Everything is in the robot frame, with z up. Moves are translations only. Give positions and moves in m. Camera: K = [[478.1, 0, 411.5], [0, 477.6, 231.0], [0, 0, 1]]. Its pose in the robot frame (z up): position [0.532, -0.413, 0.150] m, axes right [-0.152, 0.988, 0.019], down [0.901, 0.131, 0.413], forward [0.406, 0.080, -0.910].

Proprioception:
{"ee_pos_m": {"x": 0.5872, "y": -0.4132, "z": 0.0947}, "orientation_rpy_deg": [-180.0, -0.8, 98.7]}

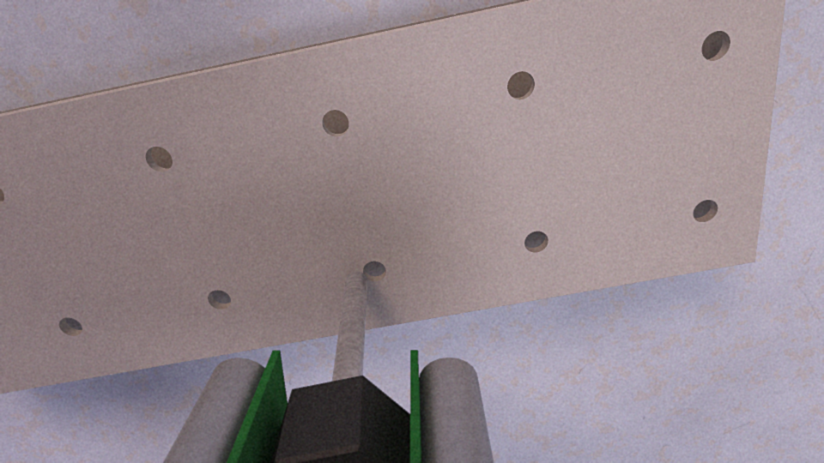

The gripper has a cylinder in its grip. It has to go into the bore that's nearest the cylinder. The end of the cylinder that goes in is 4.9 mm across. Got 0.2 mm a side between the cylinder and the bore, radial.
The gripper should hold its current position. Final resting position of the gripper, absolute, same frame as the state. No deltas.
{"x": 0.5872, "y": -0.4132, "z": 0.0947}

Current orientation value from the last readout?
[-180.0, -0.8, 98.7]
